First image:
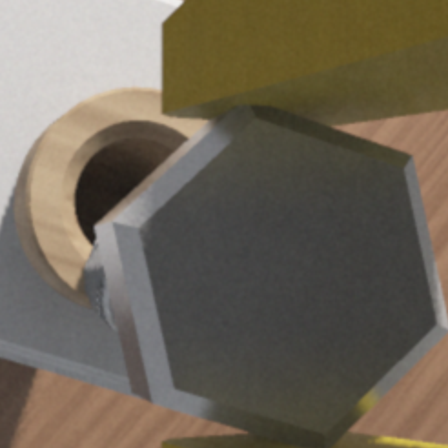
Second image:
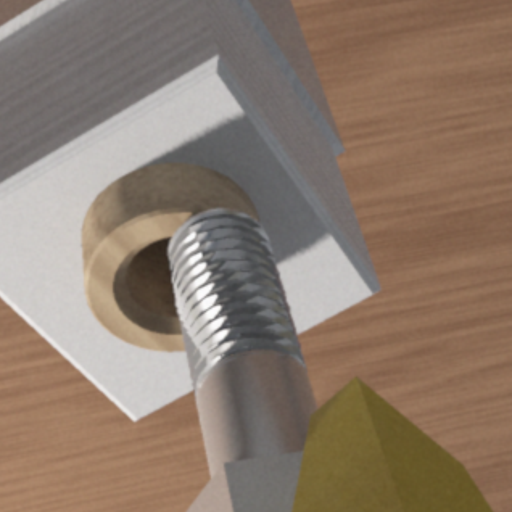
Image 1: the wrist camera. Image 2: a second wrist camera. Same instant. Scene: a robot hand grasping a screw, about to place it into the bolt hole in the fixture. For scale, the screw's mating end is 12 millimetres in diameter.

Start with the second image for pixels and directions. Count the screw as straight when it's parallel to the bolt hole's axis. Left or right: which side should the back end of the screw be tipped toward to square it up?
Left
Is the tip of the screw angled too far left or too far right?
Too far left
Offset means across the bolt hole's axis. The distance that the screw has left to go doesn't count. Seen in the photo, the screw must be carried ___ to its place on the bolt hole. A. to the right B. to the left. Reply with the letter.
B
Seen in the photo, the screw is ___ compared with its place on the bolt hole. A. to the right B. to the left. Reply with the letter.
A
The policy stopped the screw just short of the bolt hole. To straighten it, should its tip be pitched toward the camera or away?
Its tip should be pitched away from the camera.
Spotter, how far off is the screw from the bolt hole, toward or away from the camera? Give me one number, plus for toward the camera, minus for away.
+5 mm
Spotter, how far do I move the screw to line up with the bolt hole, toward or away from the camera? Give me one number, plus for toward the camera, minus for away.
-5 mm
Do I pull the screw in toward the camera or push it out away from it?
Push it out away from the camera, 5 mm.
